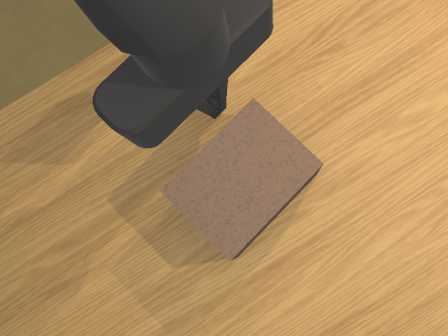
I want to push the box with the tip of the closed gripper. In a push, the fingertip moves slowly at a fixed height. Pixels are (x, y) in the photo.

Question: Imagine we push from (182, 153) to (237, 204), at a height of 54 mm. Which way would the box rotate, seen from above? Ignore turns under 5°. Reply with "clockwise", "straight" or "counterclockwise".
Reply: counterclockwise
